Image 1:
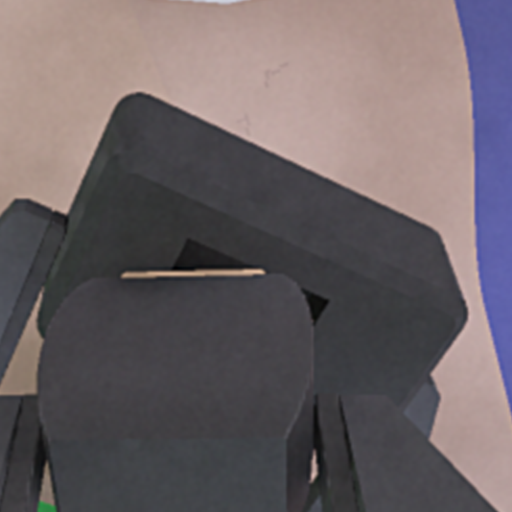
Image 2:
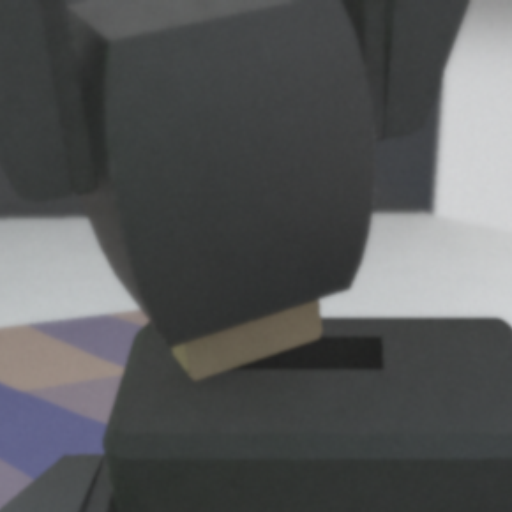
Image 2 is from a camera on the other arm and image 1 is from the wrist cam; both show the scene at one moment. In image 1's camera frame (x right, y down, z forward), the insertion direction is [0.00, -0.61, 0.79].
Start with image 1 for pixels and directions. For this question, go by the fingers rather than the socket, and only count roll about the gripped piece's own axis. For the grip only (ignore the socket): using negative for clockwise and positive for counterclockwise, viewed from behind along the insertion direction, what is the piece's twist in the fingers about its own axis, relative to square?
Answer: 3°

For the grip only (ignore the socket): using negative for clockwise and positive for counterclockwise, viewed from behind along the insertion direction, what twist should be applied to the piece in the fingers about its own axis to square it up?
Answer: -3°

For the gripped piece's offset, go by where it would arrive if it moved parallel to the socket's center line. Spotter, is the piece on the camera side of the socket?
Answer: Yes

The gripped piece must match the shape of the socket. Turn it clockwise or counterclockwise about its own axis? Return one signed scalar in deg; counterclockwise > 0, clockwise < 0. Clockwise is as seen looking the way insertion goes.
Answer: -29

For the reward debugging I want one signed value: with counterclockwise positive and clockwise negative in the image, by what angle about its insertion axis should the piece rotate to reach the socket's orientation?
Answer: -29°

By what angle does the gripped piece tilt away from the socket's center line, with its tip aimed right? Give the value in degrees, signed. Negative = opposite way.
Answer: 3
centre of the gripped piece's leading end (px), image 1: (194, 289)
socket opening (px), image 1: (246, 294)
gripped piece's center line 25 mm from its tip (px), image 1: (174, 453)
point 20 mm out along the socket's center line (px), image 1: (253, 416)
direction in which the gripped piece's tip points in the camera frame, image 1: [0.06, -0.62, 0.78]
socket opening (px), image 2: (303, 352)
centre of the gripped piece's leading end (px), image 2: (249, 349)
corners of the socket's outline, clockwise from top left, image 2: (226, 336), (382, 336), (384, 369), (220, 369)
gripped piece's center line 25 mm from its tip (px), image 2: (210, 61)
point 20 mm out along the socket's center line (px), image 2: (295, 134)
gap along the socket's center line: 1.0 mm
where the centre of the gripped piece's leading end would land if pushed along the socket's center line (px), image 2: (250, 358)
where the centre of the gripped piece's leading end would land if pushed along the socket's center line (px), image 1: (194, 283)

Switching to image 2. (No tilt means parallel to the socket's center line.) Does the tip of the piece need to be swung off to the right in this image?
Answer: No.

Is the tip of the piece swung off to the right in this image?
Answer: Yes.
